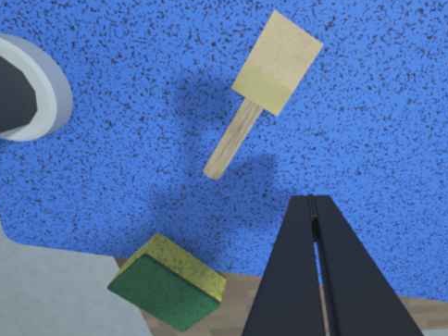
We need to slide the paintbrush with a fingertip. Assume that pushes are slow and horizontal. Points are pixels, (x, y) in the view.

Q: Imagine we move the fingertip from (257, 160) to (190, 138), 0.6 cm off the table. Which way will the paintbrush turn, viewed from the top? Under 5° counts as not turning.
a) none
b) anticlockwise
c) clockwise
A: c
